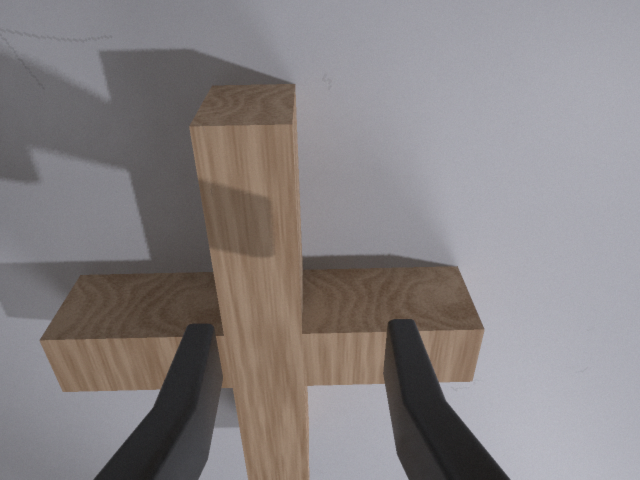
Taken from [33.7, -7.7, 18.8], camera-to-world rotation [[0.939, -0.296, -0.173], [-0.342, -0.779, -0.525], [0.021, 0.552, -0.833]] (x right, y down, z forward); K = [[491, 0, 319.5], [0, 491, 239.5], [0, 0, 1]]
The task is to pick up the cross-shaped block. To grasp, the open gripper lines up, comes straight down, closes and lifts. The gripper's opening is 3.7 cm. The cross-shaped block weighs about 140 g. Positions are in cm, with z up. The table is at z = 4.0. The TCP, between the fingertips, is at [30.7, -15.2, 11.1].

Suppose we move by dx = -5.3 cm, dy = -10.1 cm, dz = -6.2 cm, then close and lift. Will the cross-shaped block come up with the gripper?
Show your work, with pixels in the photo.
Open fingertips: [234, 428] and [315, 426]
Their height above the table: 0.9 cm
Way in: clear.
The fingers overlap it by 2.5 cm from their tips.
Width at the pads: 2.4 cm
Once gripped, the pads press on it head-on.
Weight: about 140 g
Center of mass: [269, 326], 7.1 cm horizontally from the middle of where it's gripped
The pads can hold that.
Answer: Yes

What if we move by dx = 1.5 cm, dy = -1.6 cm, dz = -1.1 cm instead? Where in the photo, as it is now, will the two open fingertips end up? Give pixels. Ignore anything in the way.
[306, 346] and [452, 342]
